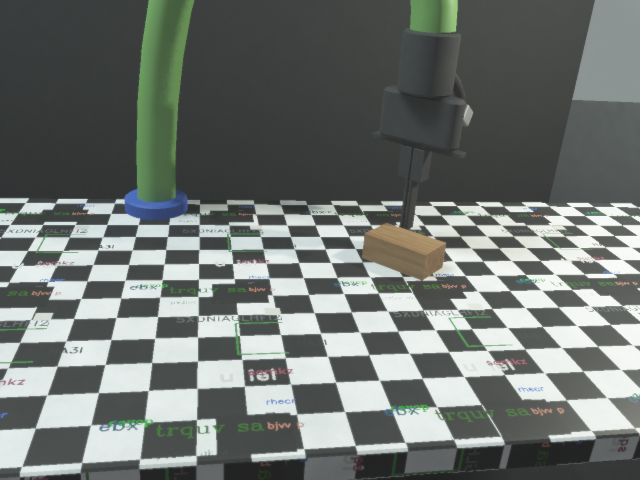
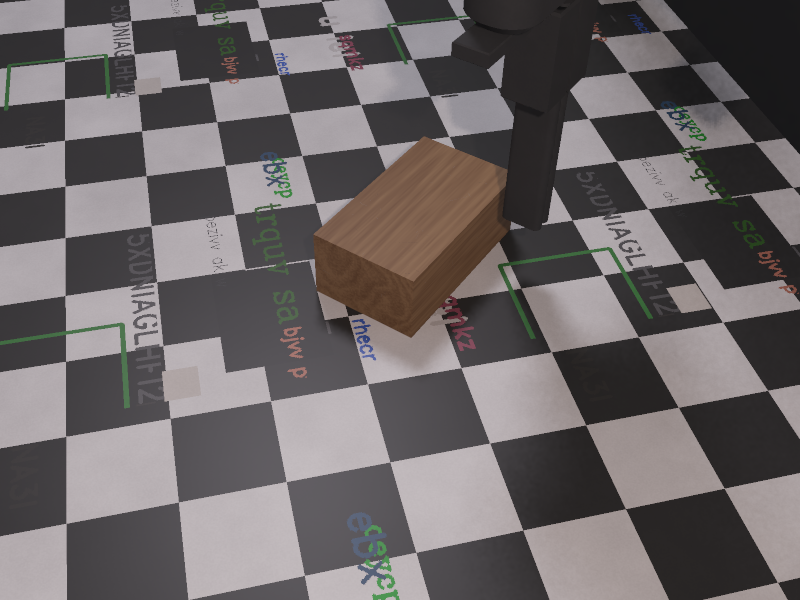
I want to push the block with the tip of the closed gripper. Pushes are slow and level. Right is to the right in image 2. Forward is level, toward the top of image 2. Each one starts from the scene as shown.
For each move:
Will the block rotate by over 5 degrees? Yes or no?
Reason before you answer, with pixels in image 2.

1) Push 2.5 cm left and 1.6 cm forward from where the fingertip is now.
Center of mass: (417, 231)
Path: (524, 218) to (470, 195)
Looking along the push, its line passes 2.4 cm right of the center of mass.
Pushing on the right turns it counterclockwise.
Answer: Yes

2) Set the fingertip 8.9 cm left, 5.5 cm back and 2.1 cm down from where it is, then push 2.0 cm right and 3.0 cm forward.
Center of mass: (417, 231)
Path: (328, 333) to (375, 286)
The line of the push goes through the center of mass.
That leaves almost no lever to turn it.
Answer: No
